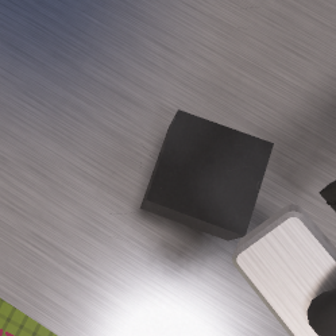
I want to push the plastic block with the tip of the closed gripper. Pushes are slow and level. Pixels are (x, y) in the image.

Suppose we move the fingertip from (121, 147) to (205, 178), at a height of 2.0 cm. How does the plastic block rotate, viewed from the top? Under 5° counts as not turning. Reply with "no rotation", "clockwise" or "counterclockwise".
no rotation
